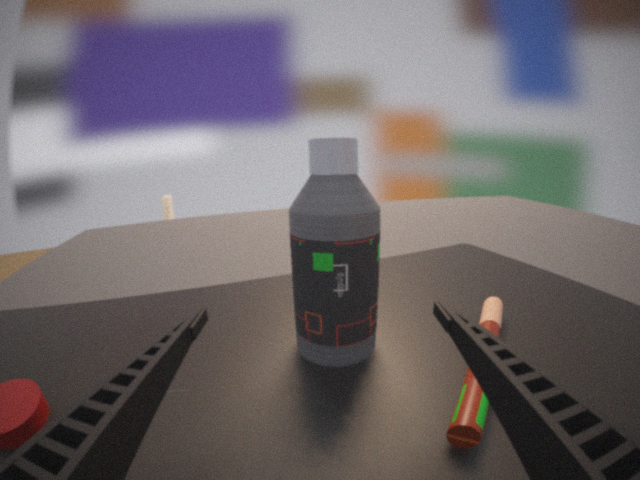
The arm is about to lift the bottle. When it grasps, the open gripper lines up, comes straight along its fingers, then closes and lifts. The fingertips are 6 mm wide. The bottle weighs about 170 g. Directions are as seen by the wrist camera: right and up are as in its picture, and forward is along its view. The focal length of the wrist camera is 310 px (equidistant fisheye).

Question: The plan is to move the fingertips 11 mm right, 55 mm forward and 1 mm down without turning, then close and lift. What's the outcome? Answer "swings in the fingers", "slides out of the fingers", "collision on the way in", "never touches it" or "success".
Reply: success
